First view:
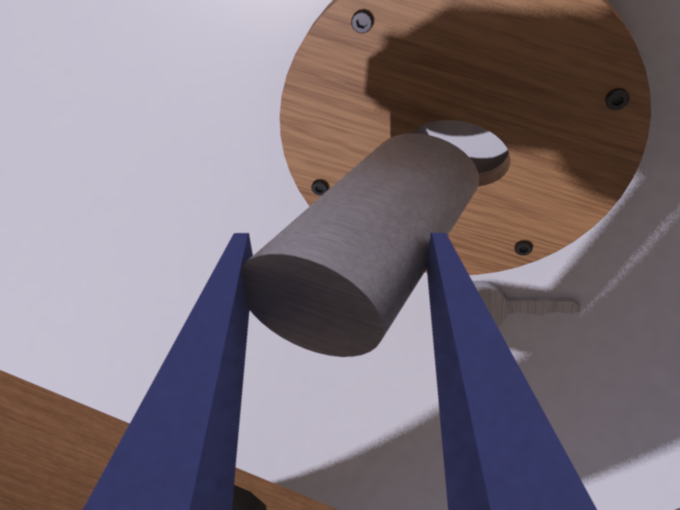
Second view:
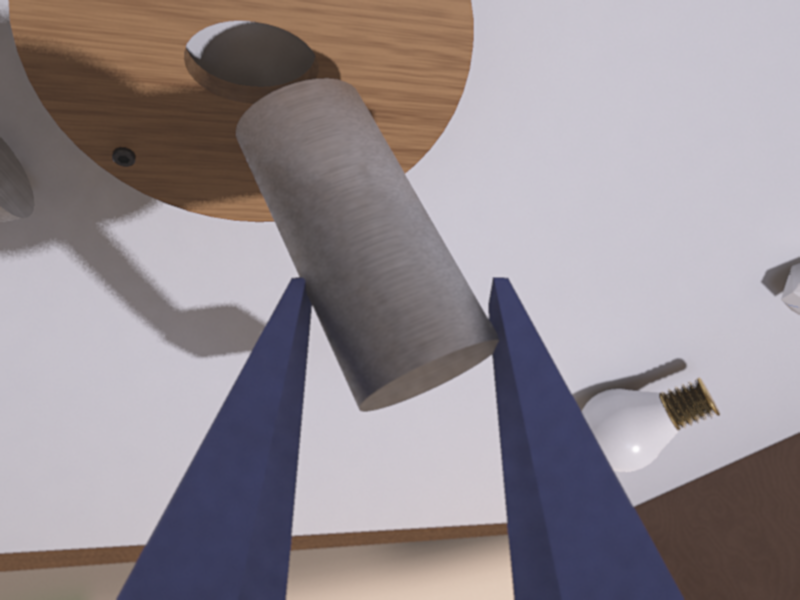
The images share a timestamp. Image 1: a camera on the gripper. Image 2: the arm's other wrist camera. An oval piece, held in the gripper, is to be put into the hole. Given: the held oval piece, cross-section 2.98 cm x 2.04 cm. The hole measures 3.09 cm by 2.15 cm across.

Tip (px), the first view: (424, 171)
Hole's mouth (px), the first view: (458, 155)
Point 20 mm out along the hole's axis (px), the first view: (455, 195)
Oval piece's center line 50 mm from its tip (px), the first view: (346, 260)
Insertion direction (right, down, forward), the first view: [0.18, -0.66, 0.73]
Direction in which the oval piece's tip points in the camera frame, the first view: [0.43, -0.47, 0.77]
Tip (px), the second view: (299, 117)
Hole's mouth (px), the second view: (253, 65)
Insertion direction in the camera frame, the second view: [-0.18, -0.81, 0.56]
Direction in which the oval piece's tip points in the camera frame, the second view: [-0.43, -0.83, 0.36]
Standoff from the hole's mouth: 15.9 mm
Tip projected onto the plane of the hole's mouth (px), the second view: (294, 75)
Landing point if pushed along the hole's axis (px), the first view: (428, 140)
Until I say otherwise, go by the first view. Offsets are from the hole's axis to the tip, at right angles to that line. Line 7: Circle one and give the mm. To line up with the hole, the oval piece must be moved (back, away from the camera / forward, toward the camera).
Back, away from the camera, 4.3 mm
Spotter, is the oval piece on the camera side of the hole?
Yes
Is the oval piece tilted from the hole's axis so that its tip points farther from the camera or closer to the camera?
Farther
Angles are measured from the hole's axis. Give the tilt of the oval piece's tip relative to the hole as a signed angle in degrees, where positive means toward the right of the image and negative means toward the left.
+14.8°
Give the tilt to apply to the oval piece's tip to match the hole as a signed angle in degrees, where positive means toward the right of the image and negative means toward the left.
-14.8°
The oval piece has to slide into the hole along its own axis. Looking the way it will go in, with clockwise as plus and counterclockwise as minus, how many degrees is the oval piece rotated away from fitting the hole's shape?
-12.4°
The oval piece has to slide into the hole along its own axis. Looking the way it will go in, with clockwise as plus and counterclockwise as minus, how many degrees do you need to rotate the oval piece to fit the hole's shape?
+12.4°
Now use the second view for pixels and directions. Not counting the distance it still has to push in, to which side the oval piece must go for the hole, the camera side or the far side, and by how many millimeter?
To the camera side, 3.1 mm.
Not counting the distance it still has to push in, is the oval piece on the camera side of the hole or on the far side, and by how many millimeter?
On the far side, 3.1 mm.
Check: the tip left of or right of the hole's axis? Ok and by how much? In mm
Right, 9.3 mm
